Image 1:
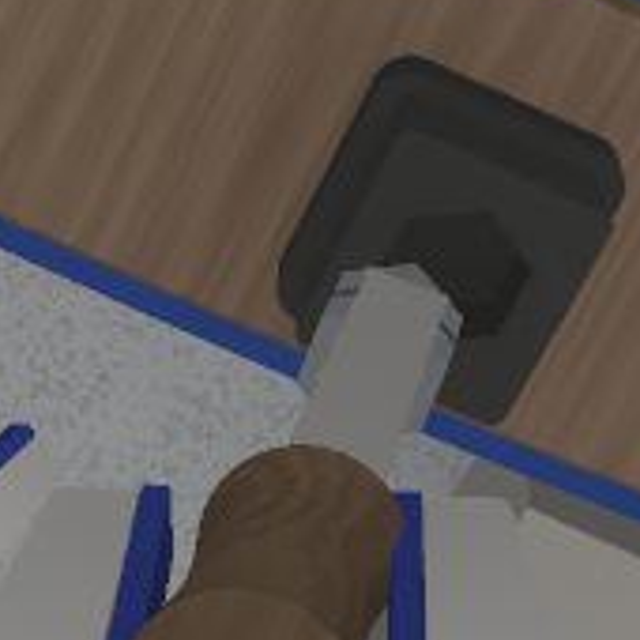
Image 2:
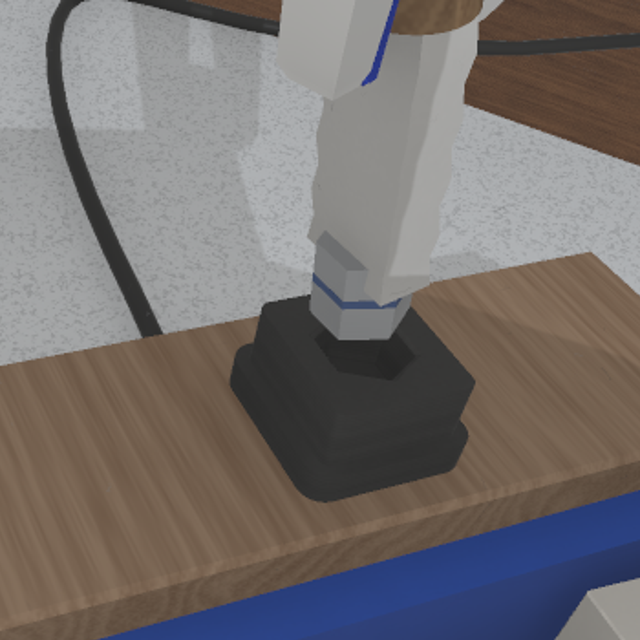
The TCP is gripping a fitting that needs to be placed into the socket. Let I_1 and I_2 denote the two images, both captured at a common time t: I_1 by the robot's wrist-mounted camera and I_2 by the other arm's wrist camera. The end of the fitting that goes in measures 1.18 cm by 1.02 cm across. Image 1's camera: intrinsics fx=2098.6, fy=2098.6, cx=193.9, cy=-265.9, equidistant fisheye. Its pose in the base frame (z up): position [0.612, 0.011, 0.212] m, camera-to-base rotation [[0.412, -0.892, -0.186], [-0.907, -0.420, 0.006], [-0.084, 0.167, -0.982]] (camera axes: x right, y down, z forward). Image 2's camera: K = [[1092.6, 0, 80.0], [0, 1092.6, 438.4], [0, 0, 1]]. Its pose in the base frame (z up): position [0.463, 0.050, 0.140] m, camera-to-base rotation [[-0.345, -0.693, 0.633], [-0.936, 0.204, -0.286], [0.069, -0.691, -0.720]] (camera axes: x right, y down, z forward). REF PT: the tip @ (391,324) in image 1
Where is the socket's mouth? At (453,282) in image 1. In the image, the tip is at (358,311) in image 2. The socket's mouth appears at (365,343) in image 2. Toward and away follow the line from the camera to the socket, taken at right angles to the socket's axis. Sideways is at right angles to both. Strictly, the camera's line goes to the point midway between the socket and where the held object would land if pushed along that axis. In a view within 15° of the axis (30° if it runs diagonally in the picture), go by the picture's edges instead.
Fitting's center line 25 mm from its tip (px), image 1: (340,452)
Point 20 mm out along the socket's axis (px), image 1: (461,391)
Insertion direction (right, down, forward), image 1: [0.08, -0.17, 0.98]
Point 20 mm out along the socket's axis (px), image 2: (410,213)
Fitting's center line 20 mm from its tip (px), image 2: (379,173)
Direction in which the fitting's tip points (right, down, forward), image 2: [0.09, 0.65, 0.75]
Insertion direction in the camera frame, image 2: [-0.07, 0.69, 0.72]
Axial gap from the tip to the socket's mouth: 8 mm
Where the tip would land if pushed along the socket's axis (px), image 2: (342,361)
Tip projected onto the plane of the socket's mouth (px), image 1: (391,282)
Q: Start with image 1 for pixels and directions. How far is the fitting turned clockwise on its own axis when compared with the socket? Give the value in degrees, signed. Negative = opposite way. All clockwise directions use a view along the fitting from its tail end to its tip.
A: -6
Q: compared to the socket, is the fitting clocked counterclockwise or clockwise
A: counterclockwise
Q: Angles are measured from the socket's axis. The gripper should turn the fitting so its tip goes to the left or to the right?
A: So the tip goes to the left.
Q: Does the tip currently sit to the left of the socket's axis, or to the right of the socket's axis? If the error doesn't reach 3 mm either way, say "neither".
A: Left
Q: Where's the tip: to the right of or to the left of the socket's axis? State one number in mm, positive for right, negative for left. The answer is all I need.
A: -5
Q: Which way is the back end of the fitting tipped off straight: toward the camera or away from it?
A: The back end is tipped toward the camera.
